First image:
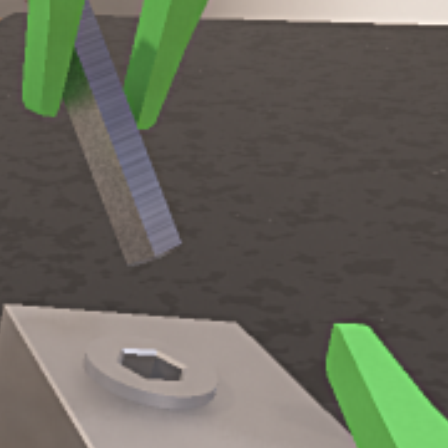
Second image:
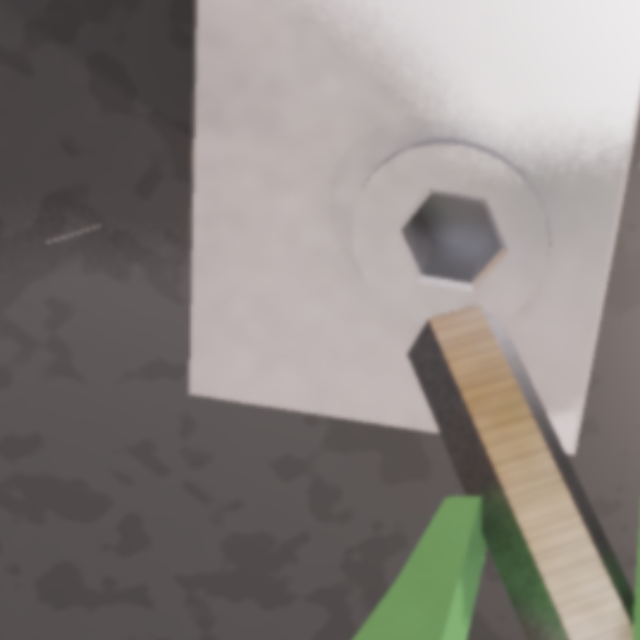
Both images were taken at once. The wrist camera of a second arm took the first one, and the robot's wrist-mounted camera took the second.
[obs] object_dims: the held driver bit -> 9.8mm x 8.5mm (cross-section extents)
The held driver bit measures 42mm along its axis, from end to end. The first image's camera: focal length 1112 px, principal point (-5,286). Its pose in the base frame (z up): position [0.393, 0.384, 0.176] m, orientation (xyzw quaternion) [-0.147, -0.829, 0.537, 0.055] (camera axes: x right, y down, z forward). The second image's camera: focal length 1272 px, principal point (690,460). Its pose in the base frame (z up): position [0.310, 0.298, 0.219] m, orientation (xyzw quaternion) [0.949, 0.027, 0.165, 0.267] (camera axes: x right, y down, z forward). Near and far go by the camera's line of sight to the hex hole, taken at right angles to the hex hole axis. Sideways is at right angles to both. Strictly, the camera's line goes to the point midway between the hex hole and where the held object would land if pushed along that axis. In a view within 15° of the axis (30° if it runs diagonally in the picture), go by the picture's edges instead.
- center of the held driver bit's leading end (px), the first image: (154,255)
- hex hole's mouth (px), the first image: (151,364)
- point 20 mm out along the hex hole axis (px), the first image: (183,242)
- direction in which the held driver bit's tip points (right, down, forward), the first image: [0.37, 0.92, 0.11]
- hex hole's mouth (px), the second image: (451,241)
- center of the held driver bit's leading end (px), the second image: (454,335)
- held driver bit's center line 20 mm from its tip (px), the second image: (529,502)
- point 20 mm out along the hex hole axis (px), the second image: (426,316)
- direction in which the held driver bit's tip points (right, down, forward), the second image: [-0.42, -0.78, 0.47]
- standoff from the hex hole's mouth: 16.4 mm
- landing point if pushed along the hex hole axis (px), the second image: (471,272)
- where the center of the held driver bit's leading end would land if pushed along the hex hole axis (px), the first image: (129,354)
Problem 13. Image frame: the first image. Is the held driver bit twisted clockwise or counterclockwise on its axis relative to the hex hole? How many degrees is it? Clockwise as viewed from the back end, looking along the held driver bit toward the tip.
13° counterclockwise
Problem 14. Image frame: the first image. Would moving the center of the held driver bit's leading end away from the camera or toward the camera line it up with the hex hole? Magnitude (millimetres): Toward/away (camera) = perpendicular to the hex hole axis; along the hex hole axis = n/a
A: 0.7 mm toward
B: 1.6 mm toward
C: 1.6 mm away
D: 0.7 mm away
B
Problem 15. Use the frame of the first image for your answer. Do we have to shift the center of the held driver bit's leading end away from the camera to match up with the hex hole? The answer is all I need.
no
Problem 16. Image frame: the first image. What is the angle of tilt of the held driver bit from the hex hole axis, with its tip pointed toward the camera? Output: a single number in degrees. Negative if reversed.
8
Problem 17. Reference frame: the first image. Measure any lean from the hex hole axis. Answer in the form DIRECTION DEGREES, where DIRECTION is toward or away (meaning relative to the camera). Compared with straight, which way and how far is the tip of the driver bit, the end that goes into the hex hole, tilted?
toward 8
